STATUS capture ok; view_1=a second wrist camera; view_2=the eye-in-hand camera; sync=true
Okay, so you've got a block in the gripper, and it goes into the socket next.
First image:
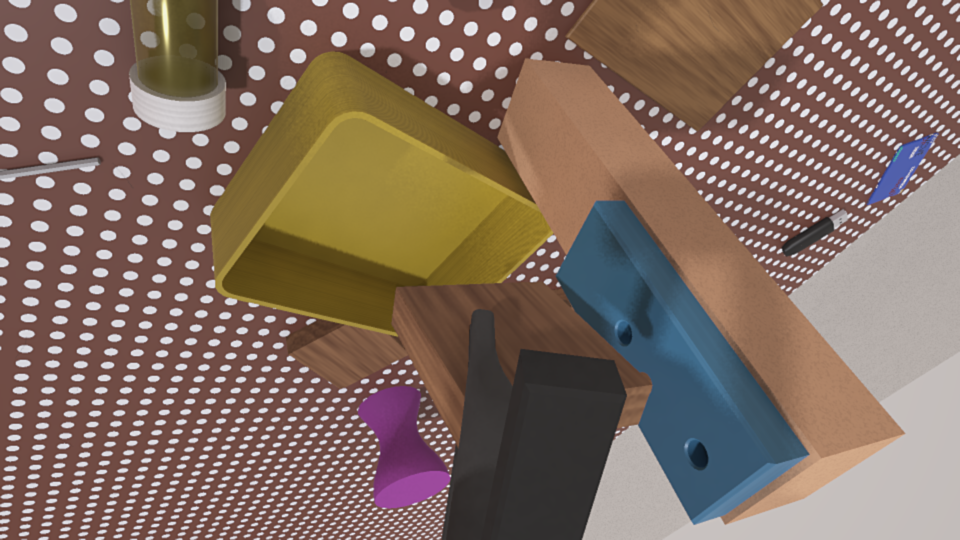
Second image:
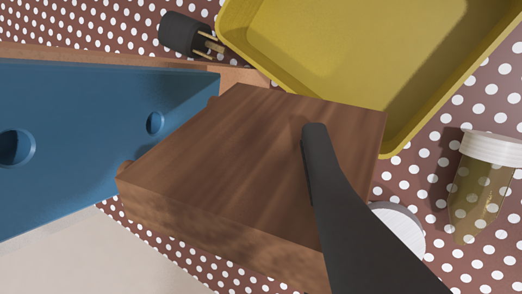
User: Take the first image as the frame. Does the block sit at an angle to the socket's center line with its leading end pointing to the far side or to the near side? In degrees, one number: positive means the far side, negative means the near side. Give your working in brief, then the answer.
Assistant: If it were straight, the block would be seen about 54° from end-on
It's seen about 53° from end-on
Its tail end leans 54 - 53 = 1° to the near side, so its leading end points to the far side
Final answer: 1
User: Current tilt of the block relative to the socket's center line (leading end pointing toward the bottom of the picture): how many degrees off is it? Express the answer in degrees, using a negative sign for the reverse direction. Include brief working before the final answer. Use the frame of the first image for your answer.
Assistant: Leading end at [602, 342]
50 mm back along its center line: [450, 357]
If it were straight, that would be at [449, 363]
The difference has a component of 5.0 px toward the top of the picture
At about 3.81 px/mm, that's 5.0 / 3.81 = 1.3 mm
Its tail end leans asin(1.3 / 50) = 1° that way, so its leading end points toward the bottom of the picture
Final answer: 1
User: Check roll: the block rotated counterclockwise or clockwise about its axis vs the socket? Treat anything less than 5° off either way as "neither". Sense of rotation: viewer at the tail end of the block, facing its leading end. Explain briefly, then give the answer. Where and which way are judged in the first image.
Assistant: Across its leading end, its midline runs from [600, 351] to [605, 334]
Matched to the socket, that would run from [598, 348] to [607, 336]
So it's rolled about 20° counterclockwise
Final answer: Counterclockwise
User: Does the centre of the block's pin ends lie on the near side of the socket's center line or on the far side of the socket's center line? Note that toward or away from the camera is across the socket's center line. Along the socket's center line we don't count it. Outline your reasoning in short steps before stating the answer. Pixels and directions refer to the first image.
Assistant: The first image: leading end at [602, 342], socket at [657, 389]
The second image: leading end at [174, 132], socket at [100, 133]
Let g be the gap along the axis, d the offset away from the first image's camera, and s the offset downward in the first image
s ≈ -15.8 mm
In the first image it looks 12.2 mm out along the axis: 0.76 g + 0.65 d + 0.04 s = 12.2
In the second image it looks -6.2 mm across the axis (down is positive): -0.99 d - 0.13 s = -6.2
Solving: g = 9.8 mm, d = 8.3 mm
Final answer: Far side
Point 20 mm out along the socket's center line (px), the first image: [601, 399]
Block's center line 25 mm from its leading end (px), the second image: [249, 153]
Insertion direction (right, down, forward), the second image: [-0.91, -0.22, 0.34]
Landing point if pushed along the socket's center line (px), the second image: [149, 125]
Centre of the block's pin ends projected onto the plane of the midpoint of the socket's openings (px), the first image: [628, 339]
